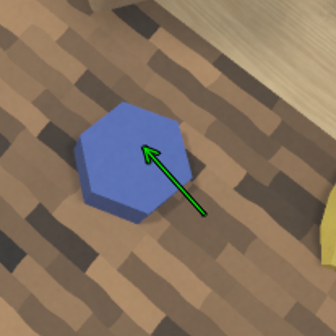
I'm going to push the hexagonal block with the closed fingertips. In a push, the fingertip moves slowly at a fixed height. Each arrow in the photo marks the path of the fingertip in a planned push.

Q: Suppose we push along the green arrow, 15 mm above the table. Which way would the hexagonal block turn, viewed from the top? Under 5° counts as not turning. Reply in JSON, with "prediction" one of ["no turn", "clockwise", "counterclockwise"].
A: {"prediction": "counterclockwise"}
